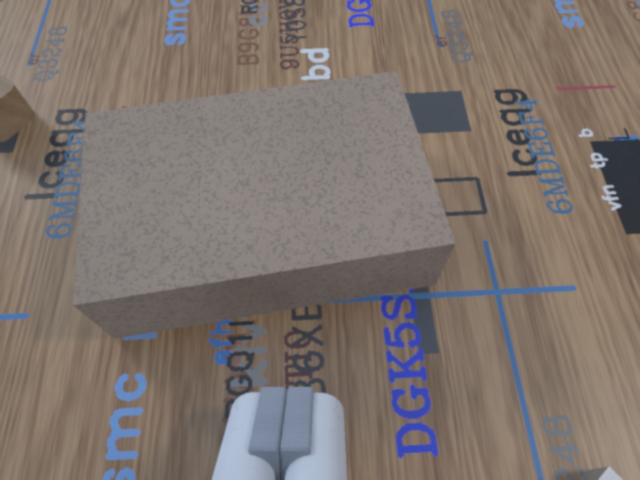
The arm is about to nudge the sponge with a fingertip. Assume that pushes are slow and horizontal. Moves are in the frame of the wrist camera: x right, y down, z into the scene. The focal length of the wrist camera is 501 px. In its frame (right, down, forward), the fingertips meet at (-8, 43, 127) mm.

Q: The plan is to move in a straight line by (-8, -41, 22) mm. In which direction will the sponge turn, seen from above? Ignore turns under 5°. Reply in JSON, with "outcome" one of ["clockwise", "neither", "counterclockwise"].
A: {"outcome": "neither"}
